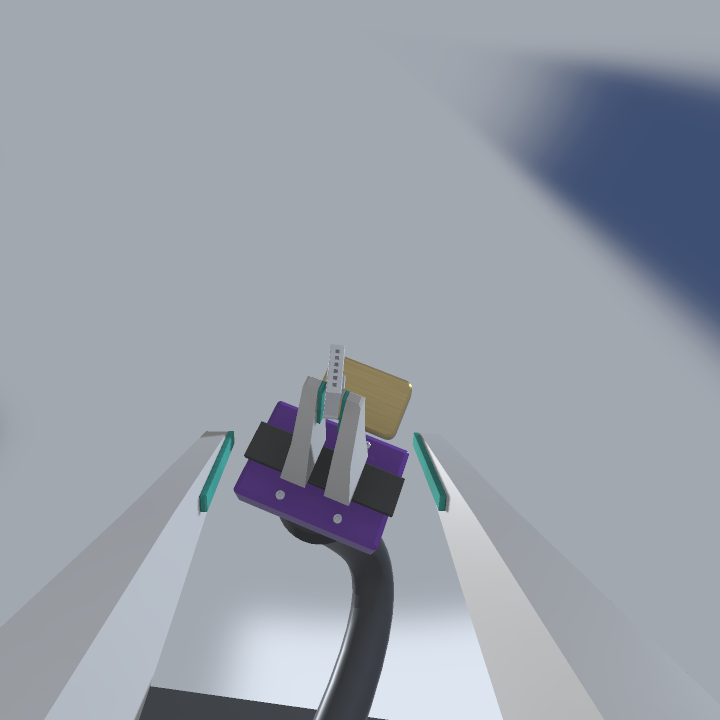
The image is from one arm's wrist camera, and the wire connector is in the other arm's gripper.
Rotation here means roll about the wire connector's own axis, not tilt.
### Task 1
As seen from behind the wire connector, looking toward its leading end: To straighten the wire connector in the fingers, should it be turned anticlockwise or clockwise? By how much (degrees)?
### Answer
Anticlockwise, 18°

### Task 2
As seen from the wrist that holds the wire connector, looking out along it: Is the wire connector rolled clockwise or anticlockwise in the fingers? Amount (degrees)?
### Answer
Clockwise, 18°

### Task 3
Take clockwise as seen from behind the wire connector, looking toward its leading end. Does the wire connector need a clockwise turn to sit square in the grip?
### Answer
No
